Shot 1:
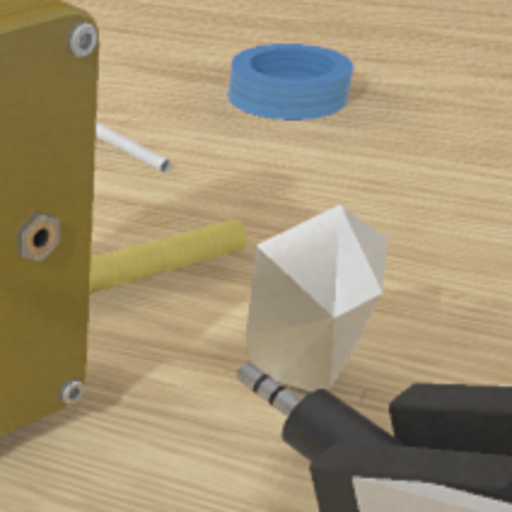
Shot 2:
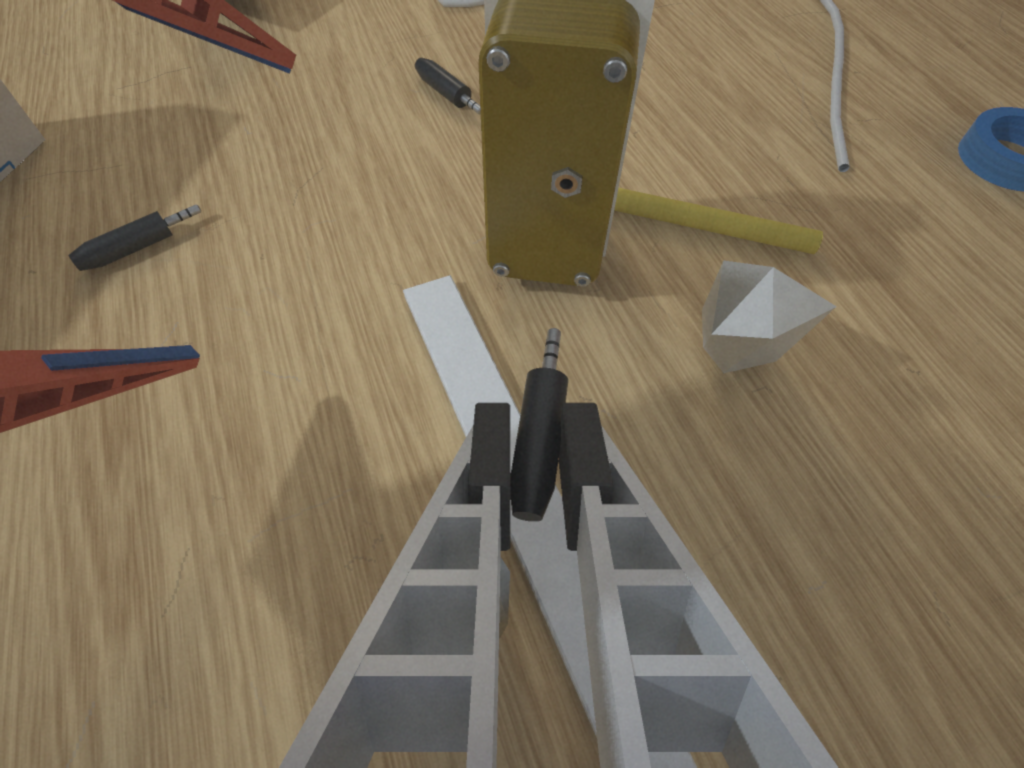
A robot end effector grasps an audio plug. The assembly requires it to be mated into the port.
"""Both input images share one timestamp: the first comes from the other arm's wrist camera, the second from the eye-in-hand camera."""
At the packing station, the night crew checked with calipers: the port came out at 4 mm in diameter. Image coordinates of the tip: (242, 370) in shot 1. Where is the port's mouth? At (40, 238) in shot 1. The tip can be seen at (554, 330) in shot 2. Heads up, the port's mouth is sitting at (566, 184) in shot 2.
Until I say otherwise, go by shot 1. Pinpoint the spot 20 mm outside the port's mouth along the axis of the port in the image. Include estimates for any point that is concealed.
(105, 280)

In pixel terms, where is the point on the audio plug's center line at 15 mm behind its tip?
(311, 420)

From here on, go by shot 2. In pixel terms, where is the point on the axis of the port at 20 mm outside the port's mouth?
(558, 231)

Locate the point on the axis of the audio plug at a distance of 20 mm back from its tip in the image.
(544, 400)

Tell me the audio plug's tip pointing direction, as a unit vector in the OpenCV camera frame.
[0.15, -0.87, 0.47]

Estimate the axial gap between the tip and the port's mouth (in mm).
52.2 mm

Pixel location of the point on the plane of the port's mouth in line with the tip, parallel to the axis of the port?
(575, 192)

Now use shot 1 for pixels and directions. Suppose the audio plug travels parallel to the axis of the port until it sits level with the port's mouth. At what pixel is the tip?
(52, 246)

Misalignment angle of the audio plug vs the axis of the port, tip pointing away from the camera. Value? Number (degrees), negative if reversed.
-2.3

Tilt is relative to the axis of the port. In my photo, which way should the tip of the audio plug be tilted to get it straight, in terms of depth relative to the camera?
Away from the camera

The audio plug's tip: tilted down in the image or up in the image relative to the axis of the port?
up

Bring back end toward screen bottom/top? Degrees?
Toward screen top, 2.6°

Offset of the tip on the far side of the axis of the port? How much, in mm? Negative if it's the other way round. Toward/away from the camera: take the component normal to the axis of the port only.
3.8

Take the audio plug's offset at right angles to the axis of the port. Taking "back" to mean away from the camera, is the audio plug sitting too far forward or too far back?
too far back

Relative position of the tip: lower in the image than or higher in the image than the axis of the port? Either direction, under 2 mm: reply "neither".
neither
